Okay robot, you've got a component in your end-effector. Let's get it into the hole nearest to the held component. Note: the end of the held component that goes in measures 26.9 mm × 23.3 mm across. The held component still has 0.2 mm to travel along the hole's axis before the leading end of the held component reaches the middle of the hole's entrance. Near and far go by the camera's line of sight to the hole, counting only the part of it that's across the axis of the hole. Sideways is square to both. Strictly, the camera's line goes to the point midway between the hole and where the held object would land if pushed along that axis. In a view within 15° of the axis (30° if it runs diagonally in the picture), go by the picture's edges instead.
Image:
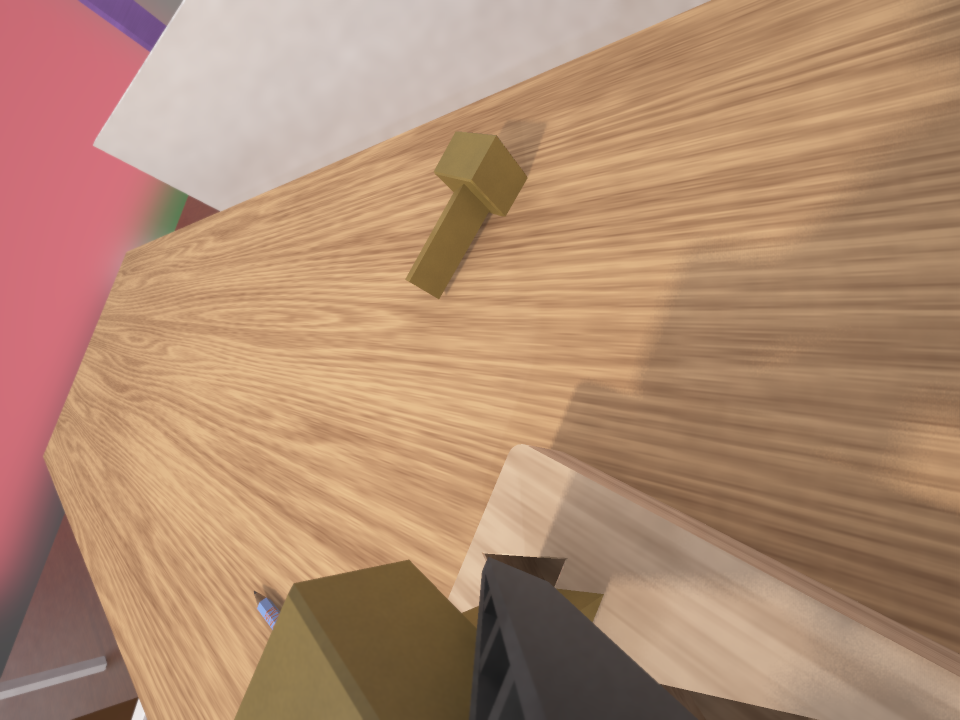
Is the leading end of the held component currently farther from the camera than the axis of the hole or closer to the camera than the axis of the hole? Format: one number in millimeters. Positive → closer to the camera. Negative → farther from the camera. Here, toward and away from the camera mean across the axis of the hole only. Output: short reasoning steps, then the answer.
Tip at [565, 616], hole at [523, 586]
Gap along the axis ≈ 0.2 mm
Pushed straight in, it lands at [566, 616]
Its miss has a component of 26.8 px closer to the camera
Scale that way ≈ 2.6 px/mm
Offset = 26.8 / 2.6 = 10.3 mm
Answer: 10.3
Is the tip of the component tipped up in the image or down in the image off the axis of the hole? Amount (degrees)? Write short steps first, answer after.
Tip at [565, 616]
50 mm back along its center line: [476, 676]
If it were straight, that would be at [476, 676]
The difference has a component of 0.0 px up in the image
At about 5.7 px/mm, that's 0.0 / 5.7 = 0.0 mm
Its tail end leans asin(0.0 / 50) = 0° that way
Answer: 0°
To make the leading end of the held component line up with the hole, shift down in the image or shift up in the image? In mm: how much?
up, 13.2 mm
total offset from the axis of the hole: 16.7 mm
